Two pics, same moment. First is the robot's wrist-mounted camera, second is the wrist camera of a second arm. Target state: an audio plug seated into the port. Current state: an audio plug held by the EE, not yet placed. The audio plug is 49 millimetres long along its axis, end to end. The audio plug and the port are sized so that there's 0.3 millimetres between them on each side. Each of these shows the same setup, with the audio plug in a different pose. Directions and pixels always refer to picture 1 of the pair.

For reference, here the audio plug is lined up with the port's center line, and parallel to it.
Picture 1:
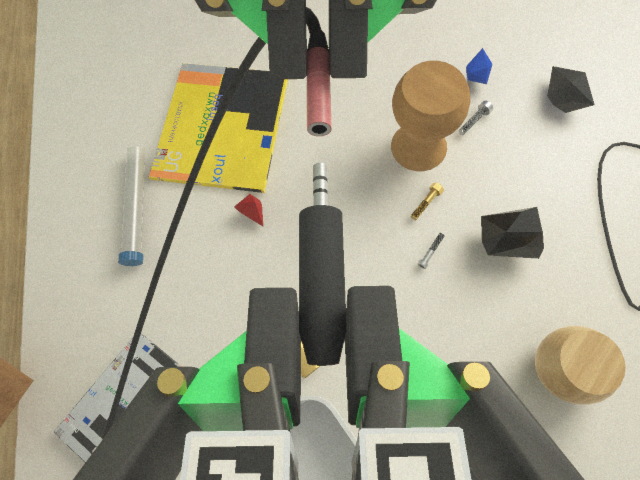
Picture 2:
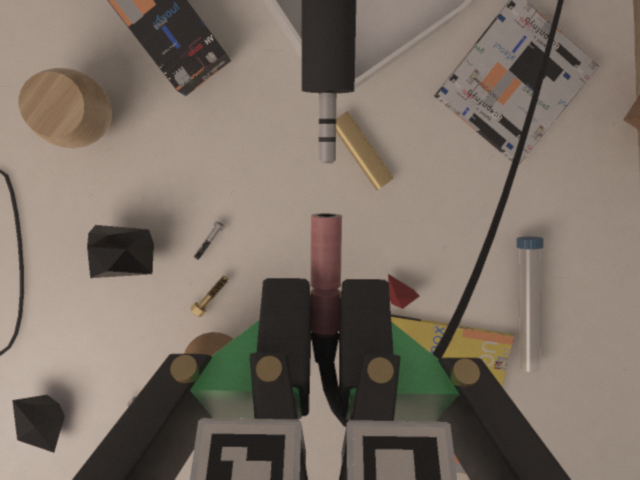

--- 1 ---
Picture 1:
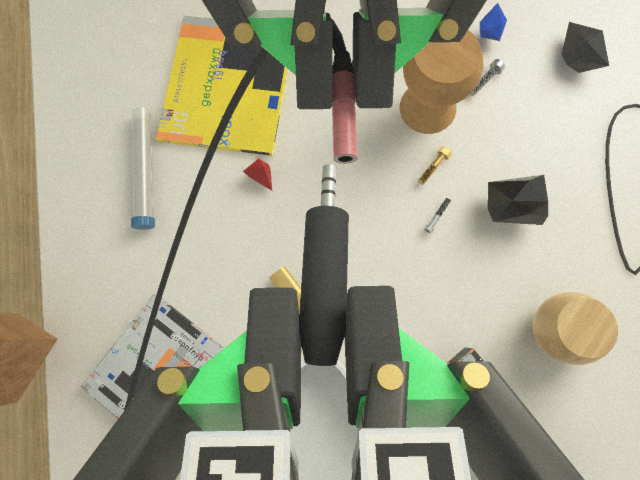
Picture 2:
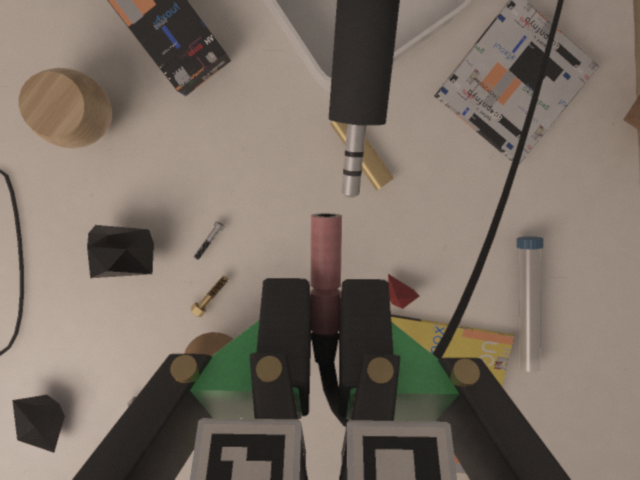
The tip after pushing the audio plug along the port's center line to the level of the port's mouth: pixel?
(329, 148)
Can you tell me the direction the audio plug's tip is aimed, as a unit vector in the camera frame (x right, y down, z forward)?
[0.04, -0.91, 0.41]
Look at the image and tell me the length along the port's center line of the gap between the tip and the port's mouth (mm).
5

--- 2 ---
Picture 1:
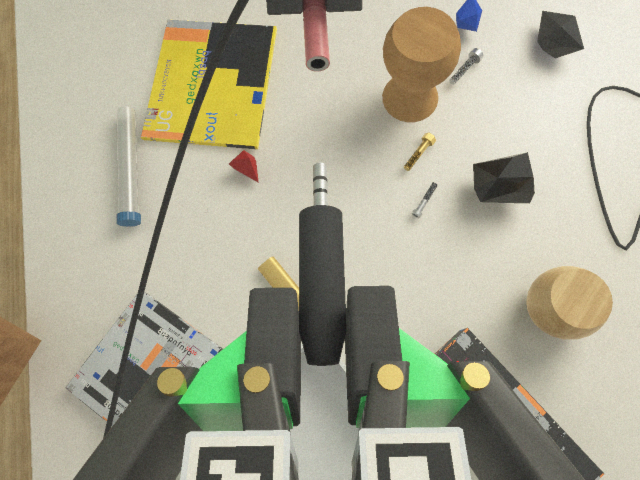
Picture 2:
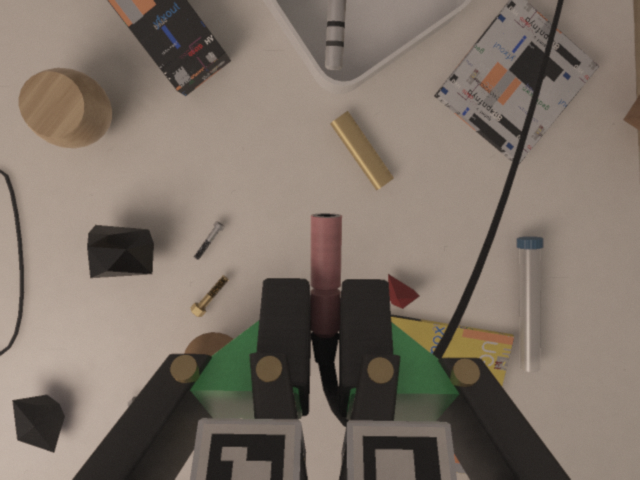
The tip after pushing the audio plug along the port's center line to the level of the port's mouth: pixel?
(313, 68)
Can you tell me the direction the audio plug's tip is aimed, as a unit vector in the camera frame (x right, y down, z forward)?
[-0.02, -0.92, 0.39]
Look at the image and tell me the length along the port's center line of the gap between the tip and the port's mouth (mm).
29
